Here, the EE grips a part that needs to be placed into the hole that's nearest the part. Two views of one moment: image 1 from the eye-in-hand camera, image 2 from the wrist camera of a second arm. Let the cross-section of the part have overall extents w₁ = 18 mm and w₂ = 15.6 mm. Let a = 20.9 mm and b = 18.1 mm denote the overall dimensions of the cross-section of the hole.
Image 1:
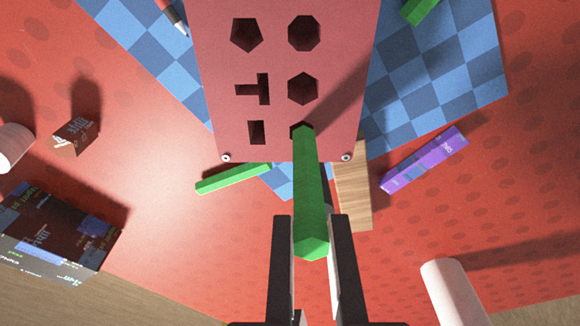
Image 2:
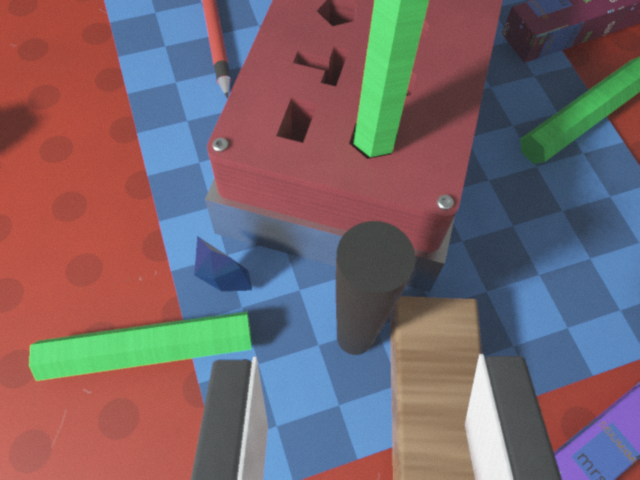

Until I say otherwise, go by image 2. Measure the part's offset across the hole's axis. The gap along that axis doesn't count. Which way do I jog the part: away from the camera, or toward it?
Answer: away
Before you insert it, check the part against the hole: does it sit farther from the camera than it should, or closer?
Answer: Closer
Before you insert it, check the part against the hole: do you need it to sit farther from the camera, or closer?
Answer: Farther
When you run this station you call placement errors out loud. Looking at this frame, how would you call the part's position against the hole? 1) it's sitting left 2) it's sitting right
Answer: 2
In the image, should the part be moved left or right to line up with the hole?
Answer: Left
